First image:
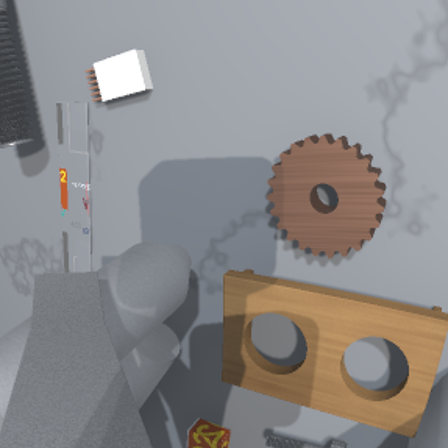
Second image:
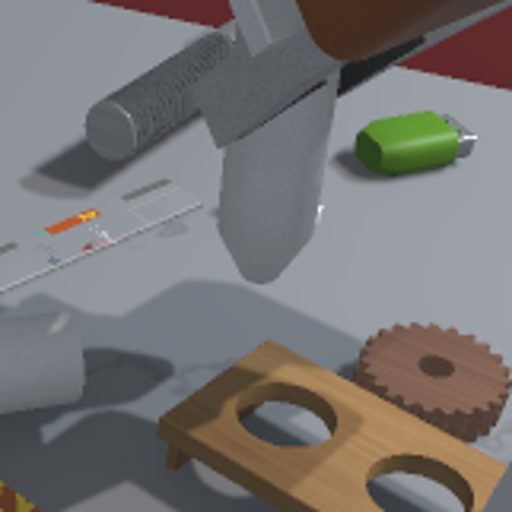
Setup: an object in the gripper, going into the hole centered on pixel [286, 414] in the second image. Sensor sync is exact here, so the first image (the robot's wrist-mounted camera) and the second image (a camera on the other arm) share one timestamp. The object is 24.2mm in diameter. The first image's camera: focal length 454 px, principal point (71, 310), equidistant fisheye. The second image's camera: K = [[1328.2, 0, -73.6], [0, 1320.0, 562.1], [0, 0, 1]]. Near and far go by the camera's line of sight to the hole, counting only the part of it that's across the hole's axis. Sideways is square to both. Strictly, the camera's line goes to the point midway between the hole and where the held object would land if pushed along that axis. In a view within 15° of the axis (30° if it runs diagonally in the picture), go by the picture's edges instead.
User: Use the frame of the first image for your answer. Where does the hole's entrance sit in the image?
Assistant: (274, 344)
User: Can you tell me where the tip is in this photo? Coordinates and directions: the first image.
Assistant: (178, 258)
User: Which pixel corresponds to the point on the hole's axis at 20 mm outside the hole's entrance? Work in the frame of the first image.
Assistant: (253, 373)
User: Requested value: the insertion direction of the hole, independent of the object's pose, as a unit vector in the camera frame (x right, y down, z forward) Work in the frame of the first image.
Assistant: [0.67, -0.41, 0.62]
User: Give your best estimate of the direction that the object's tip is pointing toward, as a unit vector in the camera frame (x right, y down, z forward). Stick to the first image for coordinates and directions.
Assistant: [0.67, -0.49, 0.55]
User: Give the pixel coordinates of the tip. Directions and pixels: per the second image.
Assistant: (259, 272)
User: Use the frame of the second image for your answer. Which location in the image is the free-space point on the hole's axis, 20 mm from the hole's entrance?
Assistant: (304, 349)
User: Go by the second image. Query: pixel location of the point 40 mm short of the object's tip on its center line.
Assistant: (277, 137)
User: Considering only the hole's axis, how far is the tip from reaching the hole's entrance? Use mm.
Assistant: 10.5 mm
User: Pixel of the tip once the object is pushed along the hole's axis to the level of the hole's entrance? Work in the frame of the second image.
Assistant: (252, 305)
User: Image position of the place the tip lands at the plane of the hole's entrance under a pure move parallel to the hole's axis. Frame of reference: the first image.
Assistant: (193, 248)
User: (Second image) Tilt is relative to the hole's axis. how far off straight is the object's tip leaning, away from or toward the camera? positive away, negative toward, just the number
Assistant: +4.4°
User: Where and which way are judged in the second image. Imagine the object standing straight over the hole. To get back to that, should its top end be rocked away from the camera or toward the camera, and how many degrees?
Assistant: Away from the camera, 4.4 degrees.
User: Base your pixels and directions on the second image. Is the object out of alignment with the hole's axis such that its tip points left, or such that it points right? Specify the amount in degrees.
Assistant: Right, 4.5 degrees
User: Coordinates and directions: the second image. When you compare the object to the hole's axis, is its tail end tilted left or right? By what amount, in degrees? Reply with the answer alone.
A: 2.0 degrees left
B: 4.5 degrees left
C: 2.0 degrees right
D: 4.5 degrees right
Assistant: B
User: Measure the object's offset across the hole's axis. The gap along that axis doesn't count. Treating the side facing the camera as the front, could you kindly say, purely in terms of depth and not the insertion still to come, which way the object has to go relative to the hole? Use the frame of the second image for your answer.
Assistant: Toward the front
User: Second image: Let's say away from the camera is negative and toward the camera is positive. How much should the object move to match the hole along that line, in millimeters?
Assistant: +42.4 mm
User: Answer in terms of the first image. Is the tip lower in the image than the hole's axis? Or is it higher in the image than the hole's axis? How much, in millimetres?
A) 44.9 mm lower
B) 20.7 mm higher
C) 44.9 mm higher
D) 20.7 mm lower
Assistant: C
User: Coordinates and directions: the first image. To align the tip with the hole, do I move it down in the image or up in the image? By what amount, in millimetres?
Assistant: Down, 44.9 mm
